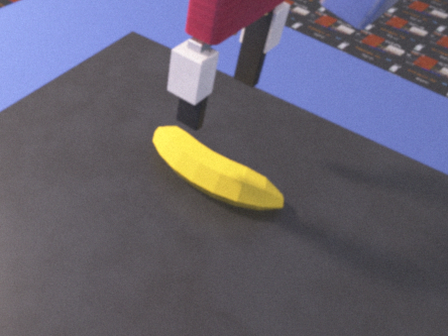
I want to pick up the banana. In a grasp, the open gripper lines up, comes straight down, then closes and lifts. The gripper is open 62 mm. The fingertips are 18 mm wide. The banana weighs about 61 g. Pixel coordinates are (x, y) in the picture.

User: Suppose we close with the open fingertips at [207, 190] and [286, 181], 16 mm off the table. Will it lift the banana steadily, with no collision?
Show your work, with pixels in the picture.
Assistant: Way in: a finger hits the banana at [204, 177].
Answer: No
